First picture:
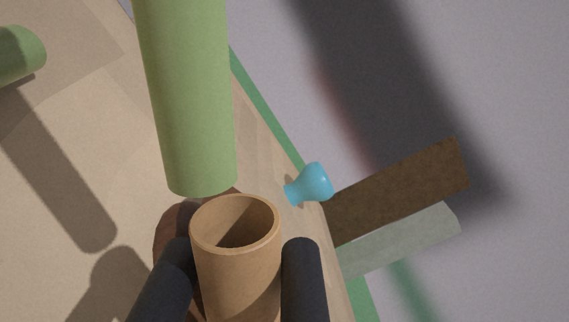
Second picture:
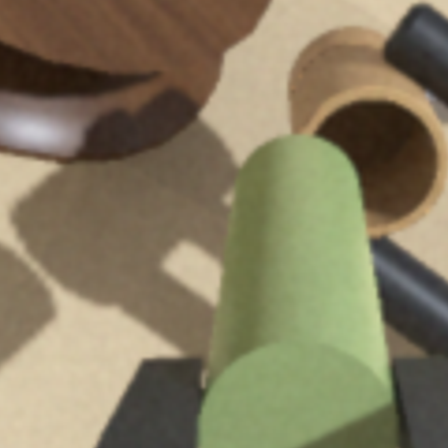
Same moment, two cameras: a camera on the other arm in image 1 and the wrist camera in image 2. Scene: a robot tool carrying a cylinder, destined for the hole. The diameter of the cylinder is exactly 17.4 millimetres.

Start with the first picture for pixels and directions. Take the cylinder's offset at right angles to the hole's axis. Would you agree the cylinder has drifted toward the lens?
No
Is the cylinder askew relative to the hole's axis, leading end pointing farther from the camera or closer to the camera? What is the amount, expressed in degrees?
closer, 2 degrees
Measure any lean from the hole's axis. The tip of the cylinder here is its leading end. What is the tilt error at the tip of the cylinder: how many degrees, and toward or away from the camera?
2° toward the camera
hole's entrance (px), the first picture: (235, 219)
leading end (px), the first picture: (203, 177)
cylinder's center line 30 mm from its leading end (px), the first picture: (186, 54)
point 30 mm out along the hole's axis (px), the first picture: (223, 101)
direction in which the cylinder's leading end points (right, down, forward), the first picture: [-0.01, 0.88, 0.48]
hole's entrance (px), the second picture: (372, 163)
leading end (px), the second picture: (296, 195)
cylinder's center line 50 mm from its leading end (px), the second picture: (297, 320)
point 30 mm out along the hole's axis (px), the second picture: (389, 227)
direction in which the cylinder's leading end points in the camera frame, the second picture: [0.02, -0.30, 0.95]
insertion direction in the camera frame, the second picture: [0.00, -0.33, 0.94]
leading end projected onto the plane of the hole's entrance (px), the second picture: (295, 181)
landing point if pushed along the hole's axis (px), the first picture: (206, 200)
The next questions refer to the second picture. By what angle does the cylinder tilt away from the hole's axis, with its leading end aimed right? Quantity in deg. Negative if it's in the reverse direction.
+1
